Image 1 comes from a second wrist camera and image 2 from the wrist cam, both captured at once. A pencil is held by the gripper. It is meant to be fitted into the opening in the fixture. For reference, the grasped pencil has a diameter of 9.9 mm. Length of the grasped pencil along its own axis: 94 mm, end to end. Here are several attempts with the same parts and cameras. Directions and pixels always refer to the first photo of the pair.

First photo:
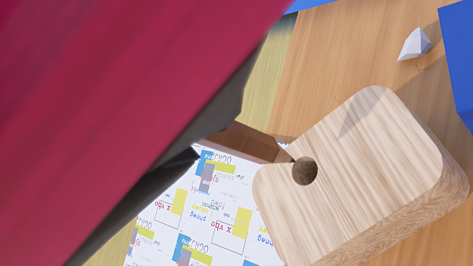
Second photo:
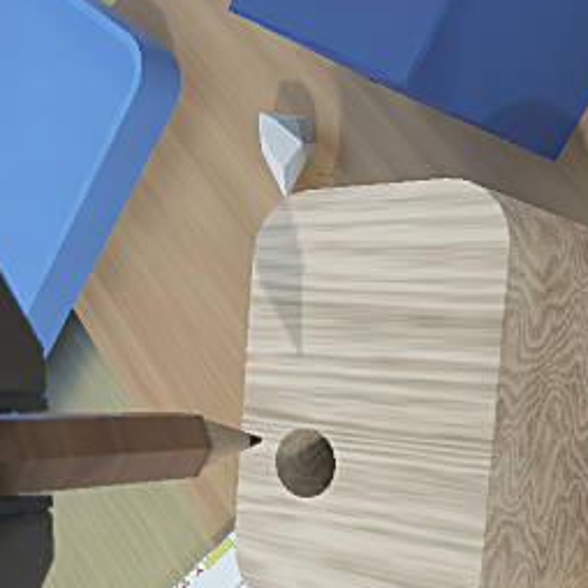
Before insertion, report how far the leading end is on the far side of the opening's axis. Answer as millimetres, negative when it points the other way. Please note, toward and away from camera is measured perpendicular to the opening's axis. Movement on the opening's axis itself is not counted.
-5
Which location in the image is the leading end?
x=294, y=161
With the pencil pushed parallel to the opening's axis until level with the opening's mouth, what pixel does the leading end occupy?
x=316, y=169

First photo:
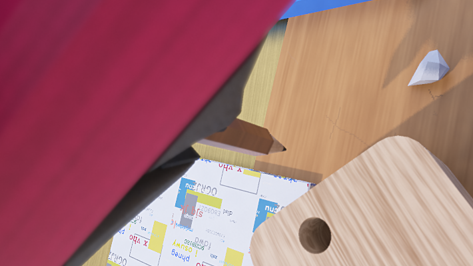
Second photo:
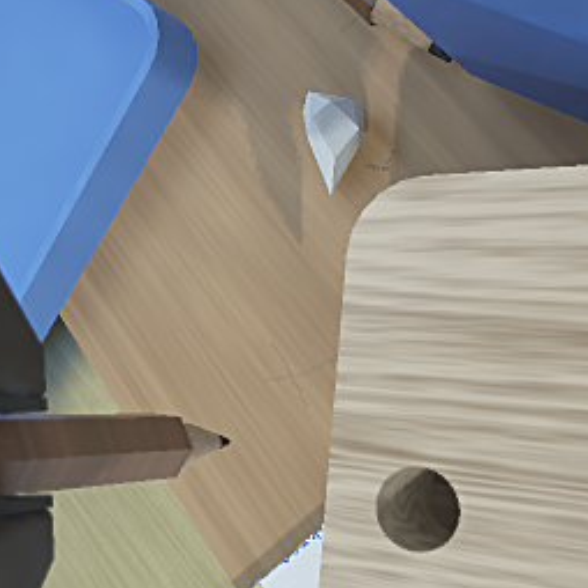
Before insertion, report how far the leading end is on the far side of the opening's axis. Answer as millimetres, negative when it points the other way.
15
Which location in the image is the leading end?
x=285, y=149
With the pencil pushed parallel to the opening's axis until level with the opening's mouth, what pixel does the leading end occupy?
x=285, y=149
